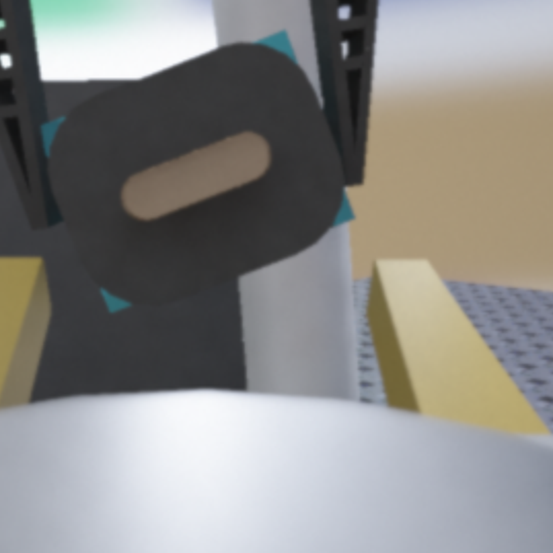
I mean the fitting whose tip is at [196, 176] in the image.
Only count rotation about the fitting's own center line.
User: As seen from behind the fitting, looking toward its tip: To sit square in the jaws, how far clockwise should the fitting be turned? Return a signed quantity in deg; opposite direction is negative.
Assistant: -13
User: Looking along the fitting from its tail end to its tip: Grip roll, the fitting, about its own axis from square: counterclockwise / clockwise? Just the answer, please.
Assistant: Clockwise
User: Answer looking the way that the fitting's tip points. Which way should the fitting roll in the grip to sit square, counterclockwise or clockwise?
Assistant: Counterclockwise
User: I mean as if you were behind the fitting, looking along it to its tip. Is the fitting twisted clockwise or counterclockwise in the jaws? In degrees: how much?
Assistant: 13° clockwise
